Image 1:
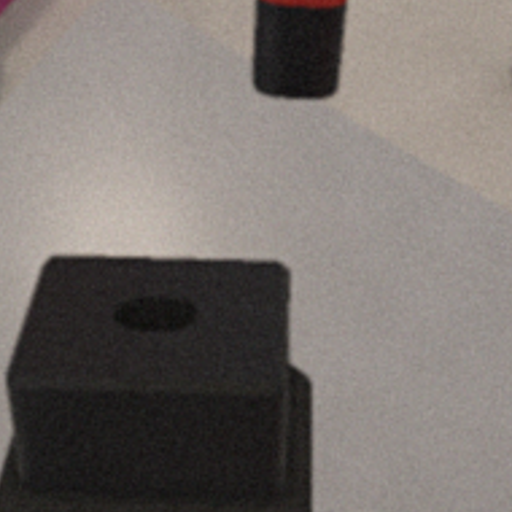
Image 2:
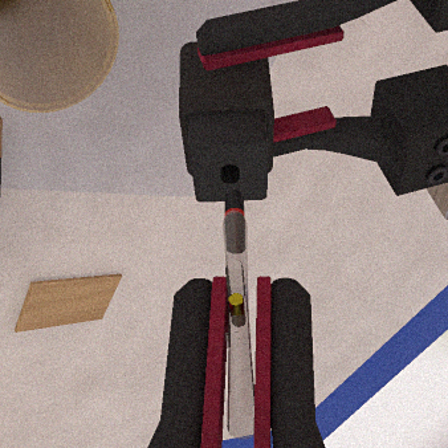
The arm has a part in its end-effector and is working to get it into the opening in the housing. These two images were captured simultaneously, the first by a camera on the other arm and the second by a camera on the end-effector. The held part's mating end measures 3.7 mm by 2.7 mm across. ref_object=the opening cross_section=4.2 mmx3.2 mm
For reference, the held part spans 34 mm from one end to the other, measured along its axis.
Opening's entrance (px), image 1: [156, 313]
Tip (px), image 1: [295, 87]
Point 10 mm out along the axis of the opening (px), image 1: [146, 107]
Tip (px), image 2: [234, 198]
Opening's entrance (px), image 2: [230, 174]
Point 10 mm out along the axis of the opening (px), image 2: [232, 222]
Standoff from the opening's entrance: 11.2 mm
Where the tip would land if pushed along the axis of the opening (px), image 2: [231, 143]
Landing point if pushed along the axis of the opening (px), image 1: [285, 323]
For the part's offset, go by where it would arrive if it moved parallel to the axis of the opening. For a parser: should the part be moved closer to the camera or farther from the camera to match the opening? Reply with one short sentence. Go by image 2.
It should be moved farther from the camera.
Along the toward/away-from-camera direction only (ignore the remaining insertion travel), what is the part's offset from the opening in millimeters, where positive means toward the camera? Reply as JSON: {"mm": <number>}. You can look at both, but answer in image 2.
{"mm": 6.3}
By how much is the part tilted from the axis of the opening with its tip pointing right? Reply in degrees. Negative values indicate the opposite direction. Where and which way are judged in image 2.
1
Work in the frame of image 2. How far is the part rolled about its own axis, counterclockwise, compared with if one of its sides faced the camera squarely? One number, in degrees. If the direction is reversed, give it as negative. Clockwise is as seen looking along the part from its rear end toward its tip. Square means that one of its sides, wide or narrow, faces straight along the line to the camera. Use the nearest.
2
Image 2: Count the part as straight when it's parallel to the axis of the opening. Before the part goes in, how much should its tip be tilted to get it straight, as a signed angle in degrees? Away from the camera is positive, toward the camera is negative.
-2°
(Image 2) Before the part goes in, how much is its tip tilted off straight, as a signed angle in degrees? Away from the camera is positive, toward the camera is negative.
+2°
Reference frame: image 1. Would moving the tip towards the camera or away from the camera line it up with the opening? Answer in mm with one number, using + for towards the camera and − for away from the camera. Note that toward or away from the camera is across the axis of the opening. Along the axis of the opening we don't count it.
-0.9
